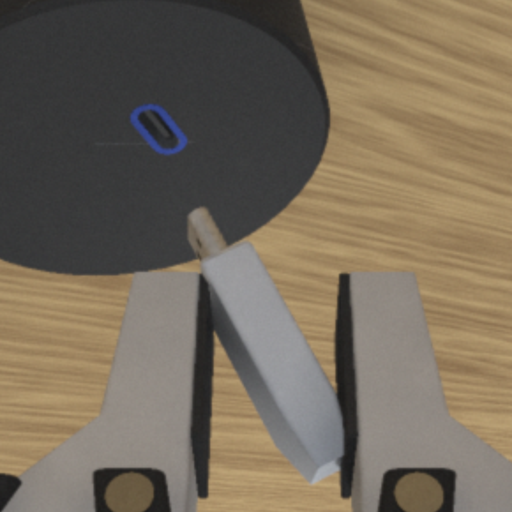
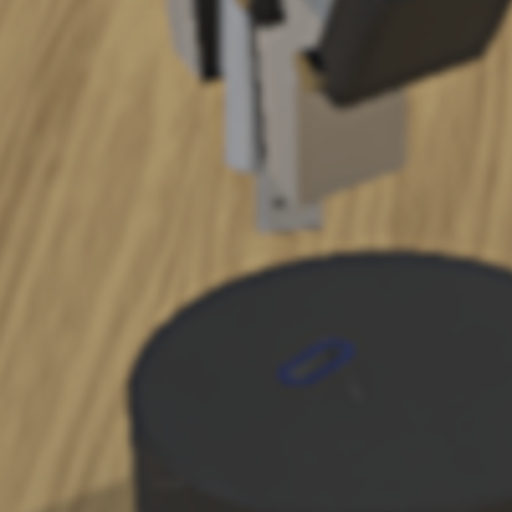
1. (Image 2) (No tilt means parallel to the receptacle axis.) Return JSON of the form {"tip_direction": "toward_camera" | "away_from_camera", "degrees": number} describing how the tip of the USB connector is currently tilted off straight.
{"tip_direction": "toward_camera", "degrees": 21}

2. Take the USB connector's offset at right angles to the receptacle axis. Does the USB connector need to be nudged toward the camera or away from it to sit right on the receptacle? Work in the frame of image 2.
Toward it

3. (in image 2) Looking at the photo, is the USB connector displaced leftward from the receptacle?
Yes
